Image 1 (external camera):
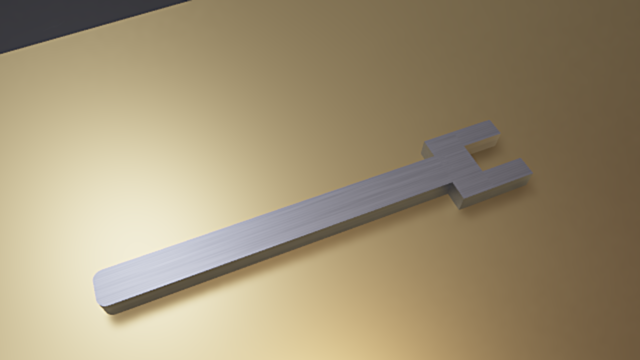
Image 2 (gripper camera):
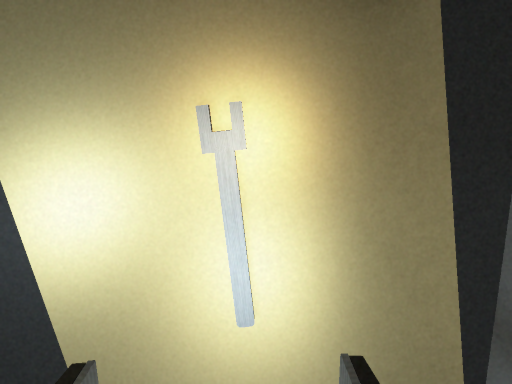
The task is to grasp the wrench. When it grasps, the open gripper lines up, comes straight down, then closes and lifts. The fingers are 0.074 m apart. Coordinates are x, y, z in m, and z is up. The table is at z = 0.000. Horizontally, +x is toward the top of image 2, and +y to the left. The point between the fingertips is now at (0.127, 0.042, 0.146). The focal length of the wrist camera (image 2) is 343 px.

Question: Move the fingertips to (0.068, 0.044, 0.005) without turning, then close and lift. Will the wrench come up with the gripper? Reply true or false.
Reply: true

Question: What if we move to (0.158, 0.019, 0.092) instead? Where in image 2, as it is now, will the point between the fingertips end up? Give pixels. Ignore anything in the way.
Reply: (278, 222)
